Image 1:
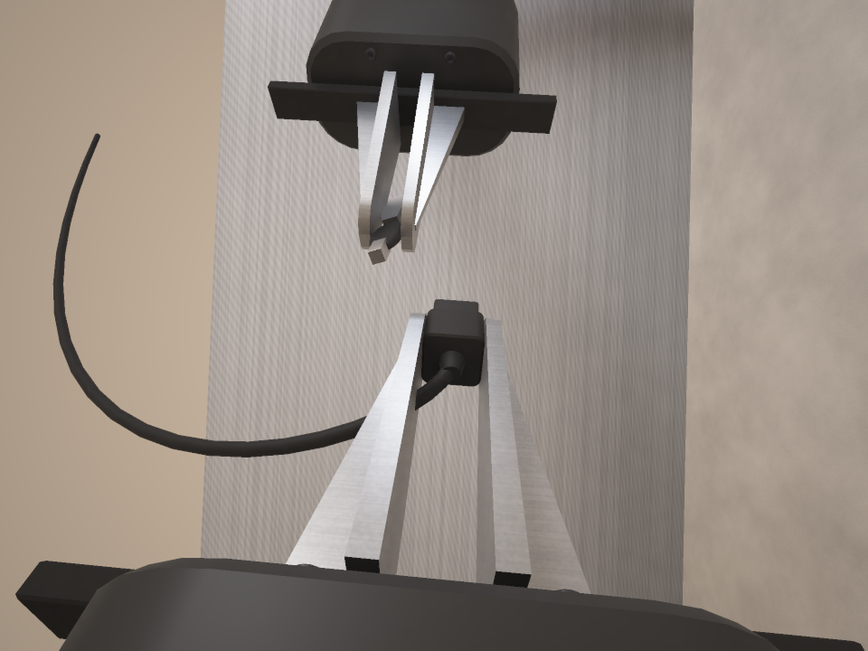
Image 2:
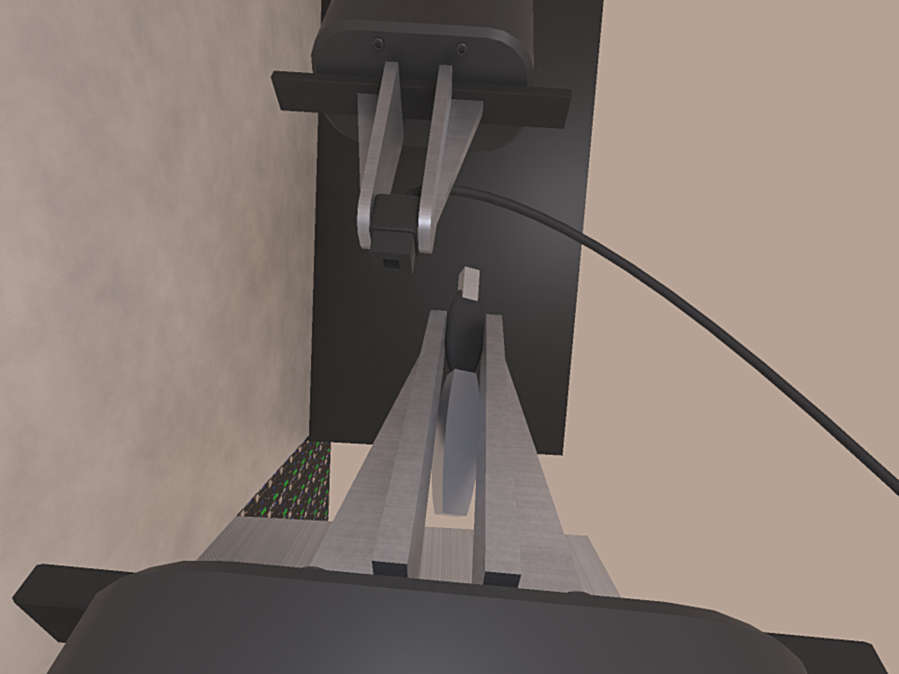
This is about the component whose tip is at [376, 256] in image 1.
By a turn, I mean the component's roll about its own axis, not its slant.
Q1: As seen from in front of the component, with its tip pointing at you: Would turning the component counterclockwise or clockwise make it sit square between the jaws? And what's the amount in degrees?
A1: 20° clockwise
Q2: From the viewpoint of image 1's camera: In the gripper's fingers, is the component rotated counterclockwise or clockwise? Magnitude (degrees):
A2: 20° counterclockwise
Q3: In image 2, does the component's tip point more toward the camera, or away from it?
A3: away
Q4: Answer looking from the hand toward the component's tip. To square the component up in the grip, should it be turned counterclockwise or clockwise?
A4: counterclockwise
